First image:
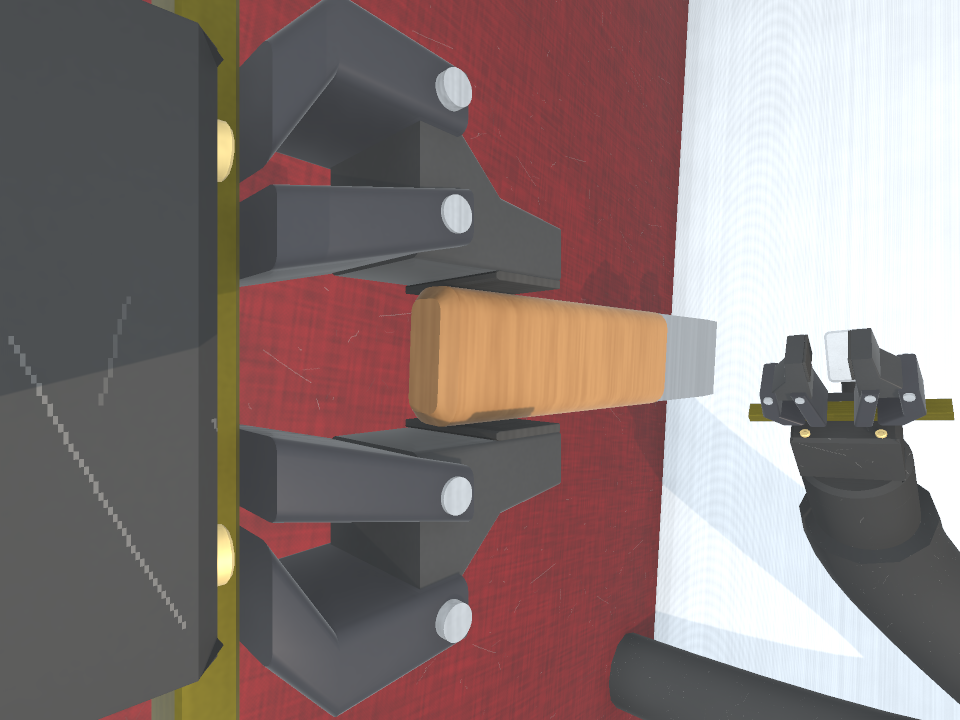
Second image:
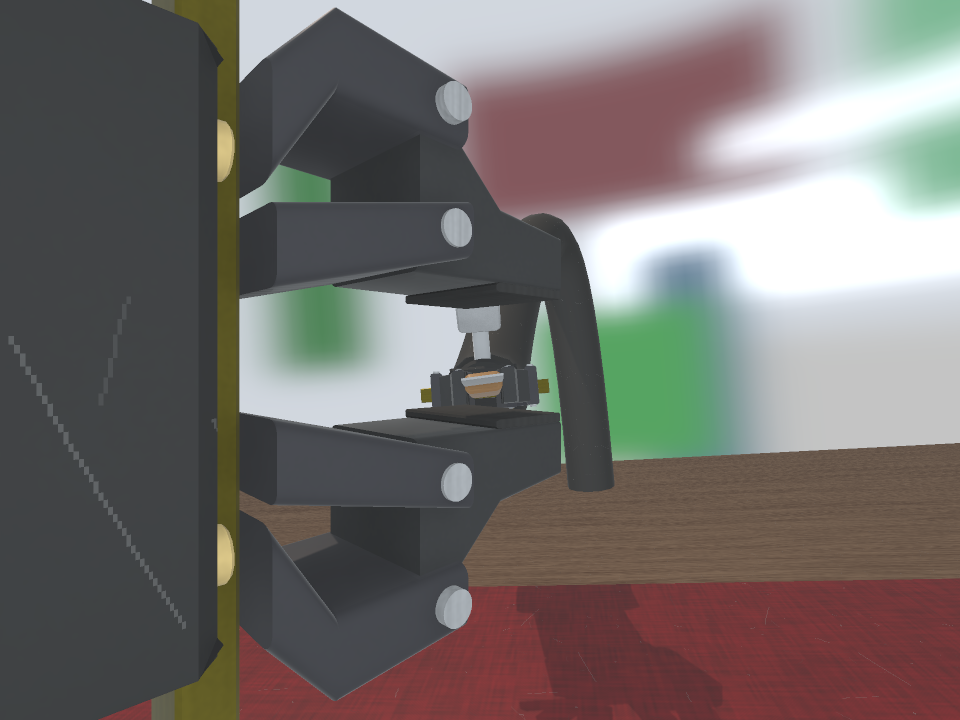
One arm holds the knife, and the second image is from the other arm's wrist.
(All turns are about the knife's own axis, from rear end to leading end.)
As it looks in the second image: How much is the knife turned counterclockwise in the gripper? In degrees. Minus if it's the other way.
3.1
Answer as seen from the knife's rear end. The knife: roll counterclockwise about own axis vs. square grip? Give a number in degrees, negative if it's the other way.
-3.1
